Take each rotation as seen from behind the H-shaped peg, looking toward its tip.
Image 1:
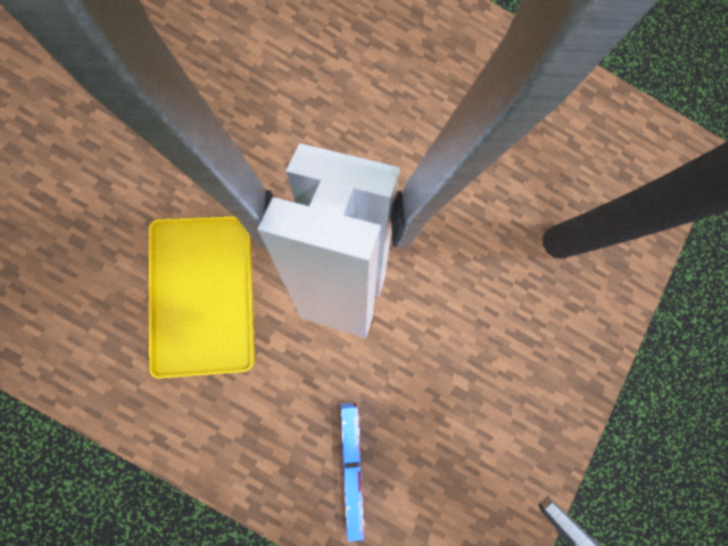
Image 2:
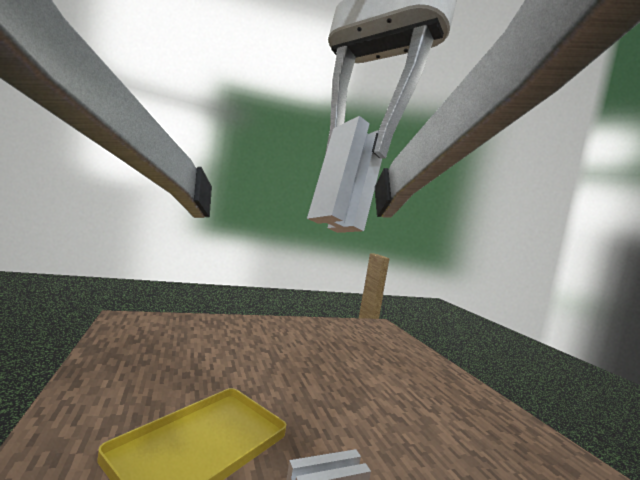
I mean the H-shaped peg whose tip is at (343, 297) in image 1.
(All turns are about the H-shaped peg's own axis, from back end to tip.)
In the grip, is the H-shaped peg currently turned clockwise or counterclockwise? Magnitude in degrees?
clockwise, 19°
